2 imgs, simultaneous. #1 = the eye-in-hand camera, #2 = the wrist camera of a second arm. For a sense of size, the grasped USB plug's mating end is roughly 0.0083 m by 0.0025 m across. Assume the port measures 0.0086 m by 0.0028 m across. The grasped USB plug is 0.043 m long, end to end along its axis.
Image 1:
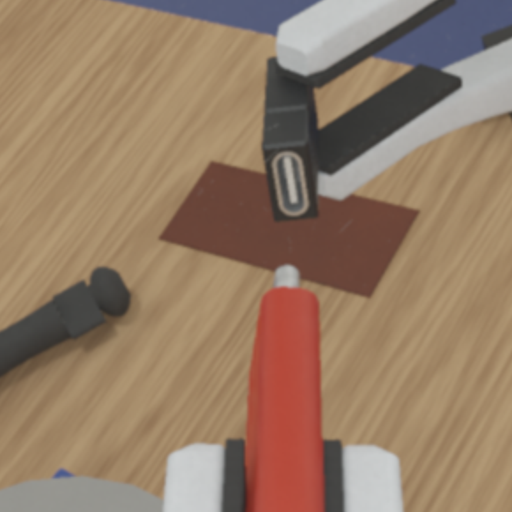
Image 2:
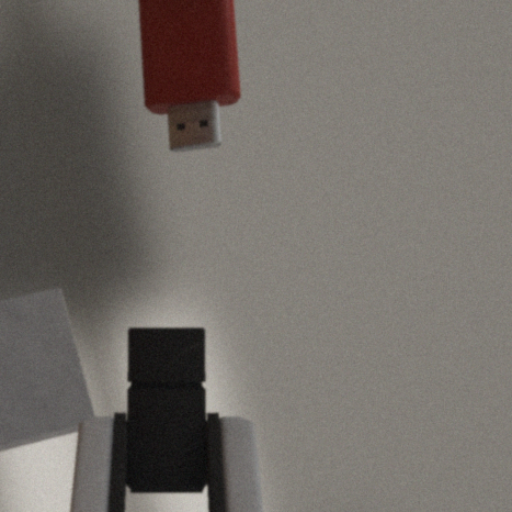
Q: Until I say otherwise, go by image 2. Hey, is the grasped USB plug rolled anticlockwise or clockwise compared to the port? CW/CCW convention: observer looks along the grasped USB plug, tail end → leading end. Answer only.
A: Clockwise
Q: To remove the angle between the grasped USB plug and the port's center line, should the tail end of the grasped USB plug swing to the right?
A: Yes
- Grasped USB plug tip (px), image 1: (283, 294)
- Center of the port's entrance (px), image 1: (290, 183)
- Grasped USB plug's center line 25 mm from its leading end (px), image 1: (282, 474)
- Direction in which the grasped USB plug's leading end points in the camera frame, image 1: [0.01, -0.59, 0.81]
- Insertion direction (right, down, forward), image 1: [0.03, -0.54, 0.84]
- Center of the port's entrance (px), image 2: (166, 328)
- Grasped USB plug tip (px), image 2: (195, 148)
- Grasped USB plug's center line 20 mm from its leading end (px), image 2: (187, 26)
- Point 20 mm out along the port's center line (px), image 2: (166, 199)
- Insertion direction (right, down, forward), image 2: [0.00, 0.99, -0.15]
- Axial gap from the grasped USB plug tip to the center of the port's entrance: 28.1 mm
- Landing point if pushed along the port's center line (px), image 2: (196, 328)
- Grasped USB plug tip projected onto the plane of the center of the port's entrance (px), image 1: (288, 153)
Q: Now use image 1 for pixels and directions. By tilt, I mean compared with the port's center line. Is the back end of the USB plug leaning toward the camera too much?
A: No
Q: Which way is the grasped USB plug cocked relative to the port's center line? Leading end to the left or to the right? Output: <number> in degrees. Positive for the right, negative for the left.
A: -1
